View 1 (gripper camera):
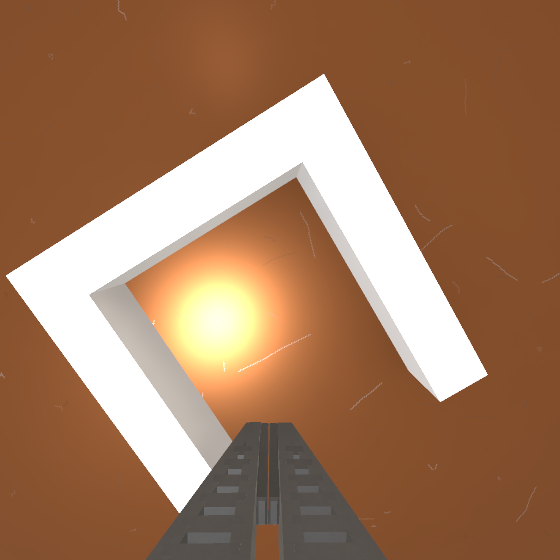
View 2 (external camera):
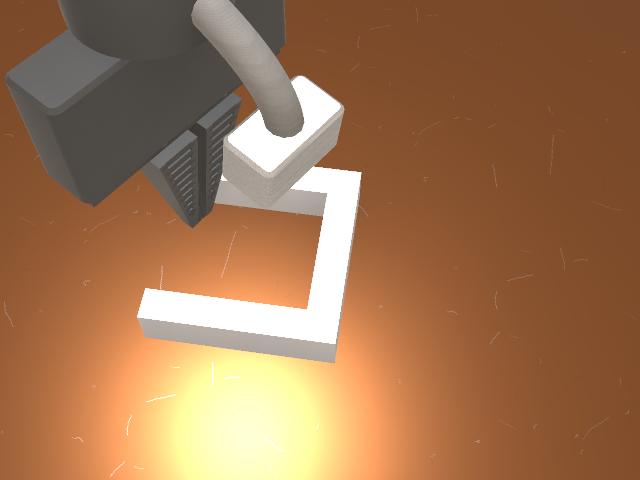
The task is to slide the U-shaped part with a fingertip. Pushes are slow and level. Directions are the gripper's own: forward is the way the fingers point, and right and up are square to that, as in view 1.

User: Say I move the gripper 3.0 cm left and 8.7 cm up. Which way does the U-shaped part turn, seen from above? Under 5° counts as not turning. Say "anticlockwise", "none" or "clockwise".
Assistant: clockwise

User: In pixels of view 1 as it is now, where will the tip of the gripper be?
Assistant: [159, 128]

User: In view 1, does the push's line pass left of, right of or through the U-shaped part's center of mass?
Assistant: Left of it

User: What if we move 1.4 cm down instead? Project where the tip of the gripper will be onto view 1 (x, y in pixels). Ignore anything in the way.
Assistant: [268, 474]
